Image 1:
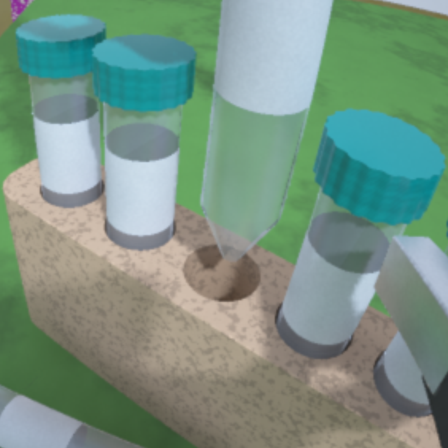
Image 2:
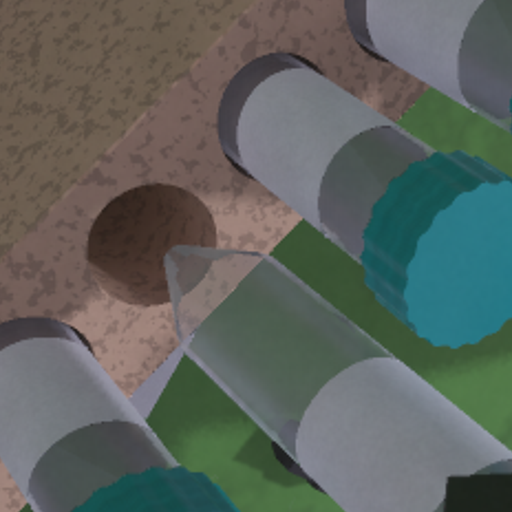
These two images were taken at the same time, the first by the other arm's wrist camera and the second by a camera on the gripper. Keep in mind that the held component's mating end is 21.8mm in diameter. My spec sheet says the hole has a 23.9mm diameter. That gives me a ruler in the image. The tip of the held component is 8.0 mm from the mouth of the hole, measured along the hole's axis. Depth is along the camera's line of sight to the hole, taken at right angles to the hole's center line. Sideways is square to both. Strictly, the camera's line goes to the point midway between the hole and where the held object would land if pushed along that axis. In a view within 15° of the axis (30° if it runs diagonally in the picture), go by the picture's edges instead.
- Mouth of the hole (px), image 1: [222, 271]
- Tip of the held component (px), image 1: [231, 254]
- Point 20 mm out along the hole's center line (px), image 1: [231, 221]
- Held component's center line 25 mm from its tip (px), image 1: [244, 188]
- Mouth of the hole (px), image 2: [154, 247]
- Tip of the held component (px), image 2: [178, 259]
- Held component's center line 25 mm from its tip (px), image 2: [254, 327]
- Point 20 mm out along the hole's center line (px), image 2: [205, 298]
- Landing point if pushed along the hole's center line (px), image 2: [159, 239]
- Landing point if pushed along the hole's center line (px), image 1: [227, 273]
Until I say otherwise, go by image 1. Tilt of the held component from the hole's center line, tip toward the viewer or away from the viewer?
Away
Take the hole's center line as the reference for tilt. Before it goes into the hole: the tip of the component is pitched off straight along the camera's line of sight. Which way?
Away from the lens
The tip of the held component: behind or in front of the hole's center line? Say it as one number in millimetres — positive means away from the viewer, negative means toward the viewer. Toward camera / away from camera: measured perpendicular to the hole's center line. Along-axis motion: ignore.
0
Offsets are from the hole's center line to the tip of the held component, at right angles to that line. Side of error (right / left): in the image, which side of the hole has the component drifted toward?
Right
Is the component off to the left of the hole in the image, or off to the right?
It's off to the right.
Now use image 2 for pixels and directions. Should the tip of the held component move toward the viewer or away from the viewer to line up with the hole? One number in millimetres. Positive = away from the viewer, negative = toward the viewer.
1
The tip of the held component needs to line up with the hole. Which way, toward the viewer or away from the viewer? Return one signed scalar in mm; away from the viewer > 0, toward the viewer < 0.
1
